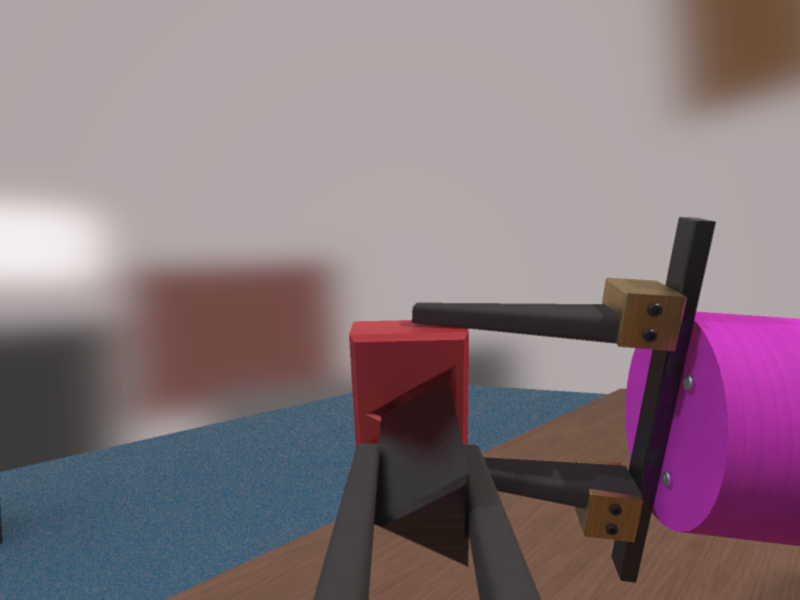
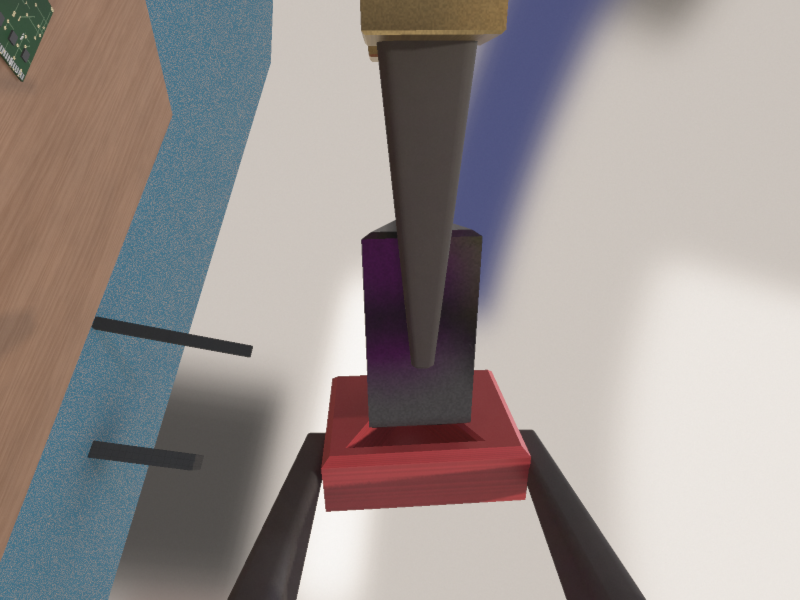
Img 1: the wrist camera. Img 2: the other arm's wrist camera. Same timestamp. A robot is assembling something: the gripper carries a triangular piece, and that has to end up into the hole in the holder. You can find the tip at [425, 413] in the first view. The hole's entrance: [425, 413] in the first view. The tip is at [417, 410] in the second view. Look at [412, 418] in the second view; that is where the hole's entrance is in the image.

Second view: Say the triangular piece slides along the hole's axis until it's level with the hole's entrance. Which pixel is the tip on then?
[417, 418]
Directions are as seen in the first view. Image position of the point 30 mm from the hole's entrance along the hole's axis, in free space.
[430, 467]
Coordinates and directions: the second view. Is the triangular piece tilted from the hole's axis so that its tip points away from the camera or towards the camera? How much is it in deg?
0°
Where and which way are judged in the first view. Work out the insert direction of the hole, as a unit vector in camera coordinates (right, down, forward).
[0.01, -0.26, 0.96]
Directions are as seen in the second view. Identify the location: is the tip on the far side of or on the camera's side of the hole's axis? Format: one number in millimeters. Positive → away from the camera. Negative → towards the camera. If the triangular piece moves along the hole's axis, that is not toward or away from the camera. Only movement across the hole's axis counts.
+0.2
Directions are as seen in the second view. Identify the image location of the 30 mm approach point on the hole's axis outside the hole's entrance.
[412, 318]
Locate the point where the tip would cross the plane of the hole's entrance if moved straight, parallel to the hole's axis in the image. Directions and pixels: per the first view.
[425, 409]
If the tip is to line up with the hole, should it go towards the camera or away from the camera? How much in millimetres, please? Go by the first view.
Away, 1.3 mm
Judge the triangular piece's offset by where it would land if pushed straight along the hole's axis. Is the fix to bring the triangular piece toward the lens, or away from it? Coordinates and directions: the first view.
Away from the lens, 1.3 mm.
